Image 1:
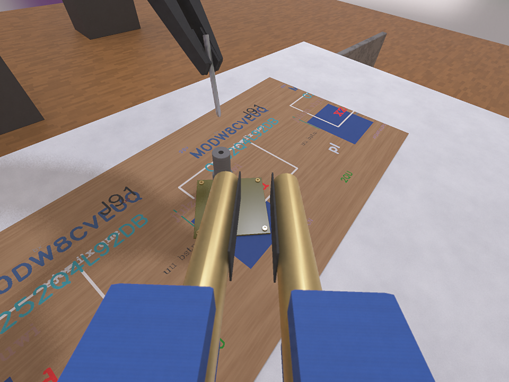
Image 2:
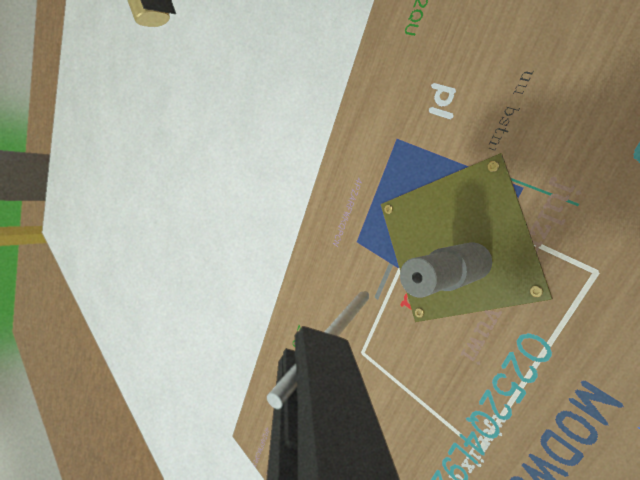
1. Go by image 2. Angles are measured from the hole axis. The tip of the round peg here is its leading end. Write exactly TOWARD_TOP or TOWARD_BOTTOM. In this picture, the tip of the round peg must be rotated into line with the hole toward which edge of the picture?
TOWARD_BOTTOM

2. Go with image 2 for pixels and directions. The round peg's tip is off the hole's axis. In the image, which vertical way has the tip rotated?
Up

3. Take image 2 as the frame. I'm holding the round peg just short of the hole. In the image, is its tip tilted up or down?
Up

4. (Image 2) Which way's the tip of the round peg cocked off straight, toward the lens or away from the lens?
Away

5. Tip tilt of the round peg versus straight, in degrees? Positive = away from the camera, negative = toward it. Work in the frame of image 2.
+6°

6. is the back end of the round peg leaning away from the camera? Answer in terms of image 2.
no
